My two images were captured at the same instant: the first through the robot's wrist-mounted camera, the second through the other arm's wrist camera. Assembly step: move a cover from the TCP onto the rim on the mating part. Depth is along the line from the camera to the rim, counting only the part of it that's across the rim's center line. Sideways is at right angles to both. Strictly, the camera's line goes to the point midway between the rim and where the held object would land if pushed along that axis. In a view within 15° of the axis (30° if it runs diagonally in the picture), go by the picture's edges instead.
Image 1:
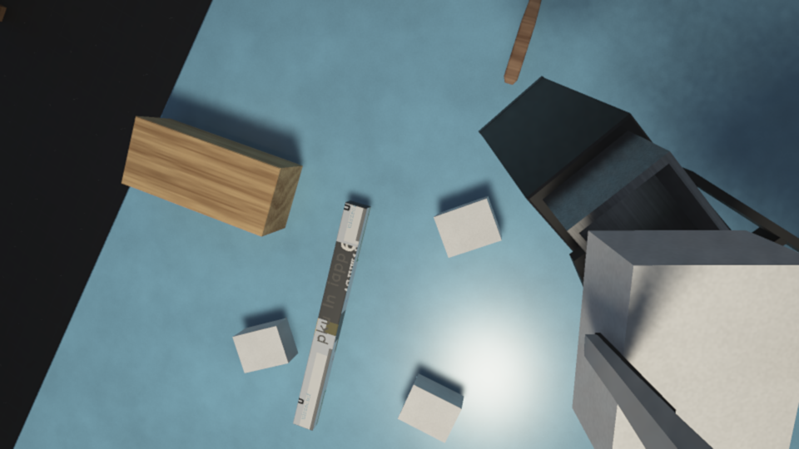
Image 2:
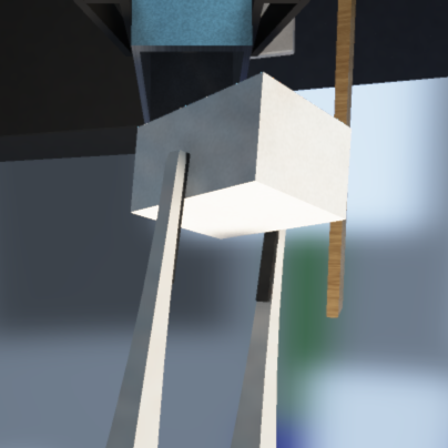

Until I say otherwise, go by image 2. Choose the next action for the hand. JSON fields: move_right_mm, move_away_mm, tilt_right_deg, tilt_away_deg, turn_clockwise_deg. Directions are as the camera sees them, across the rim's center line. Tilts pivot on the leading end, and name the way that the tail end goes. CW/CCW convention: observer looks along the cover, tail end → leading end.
{"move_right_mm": -11.8, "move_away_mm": 4.5, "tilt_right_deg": 5, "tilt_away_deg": -4, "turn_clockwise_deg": -43}
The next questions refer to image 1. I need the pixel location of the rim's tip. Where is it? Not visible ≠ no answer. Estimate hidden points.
(662, 247)
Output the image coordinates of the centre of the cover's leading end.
(654, 322)
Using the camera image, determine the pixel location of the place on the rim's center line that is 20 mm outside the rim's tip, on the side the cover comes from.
(711, 290)
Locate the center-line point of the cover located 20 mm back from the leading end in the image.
(708, 372)
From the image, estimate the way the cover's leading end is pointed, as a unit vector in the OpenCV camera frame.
[-0.01, -0.25, 0.97]
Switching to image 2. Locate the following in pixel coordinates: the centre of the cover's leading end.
(241, 126)
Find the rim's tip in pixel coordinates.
(191, 91)
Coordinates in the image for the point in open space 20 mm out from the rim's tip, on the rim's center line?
(191, 168)
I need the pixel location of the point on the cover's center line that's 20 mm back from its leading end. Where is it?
(234, 211)
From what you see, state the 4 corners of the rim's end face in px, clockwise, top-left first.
(131, 45), (252, 45), (238, 126), (145, 126)
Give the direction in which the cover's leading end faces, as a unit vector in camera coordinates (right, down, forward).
[0.08, -1.00, 0.05]
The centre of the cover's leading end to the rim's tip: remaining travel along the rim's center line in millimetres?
12.0 mm
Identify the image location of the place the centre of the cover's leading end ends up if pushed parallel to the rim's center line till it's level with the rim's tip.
(240, 78)
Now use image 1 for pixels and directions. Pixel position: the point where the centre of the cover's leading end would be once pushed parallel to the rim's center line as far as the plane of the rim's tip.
(630, 294)
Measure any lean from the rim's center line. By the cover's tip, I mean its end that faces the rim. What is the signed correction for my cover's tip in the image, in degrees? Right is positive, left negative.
4.7°
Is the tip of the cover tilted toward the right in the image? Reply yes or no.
no
